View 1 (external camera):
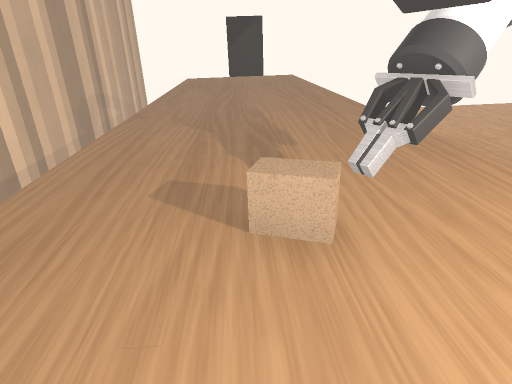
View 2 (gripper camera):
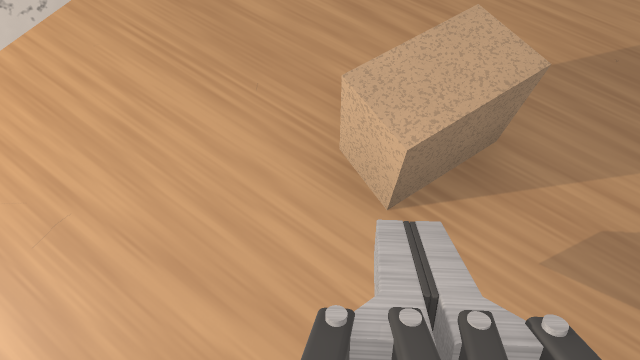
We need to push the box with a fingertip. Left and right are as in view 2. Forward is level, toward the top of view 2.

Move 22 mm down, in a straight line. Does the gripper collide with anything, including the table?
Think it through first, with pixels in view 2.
Path of the gripper's tip: [406, 240] to [396, 258]
Height above the table: 39 mm to 17 mm
Nothing is in the way.
Answer: No
